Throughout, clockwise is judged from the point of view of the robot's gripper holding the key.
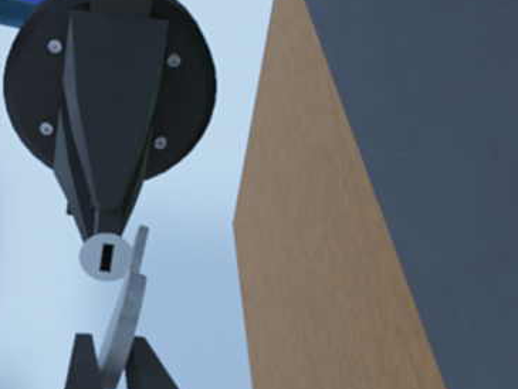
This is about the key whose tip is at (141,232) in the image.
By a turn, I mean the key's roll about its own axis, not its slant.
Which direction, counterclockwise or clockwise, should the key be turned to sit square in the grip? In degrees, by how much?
Counterclockwise, 10°
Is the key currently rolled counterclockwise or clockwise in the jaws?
Clockwise
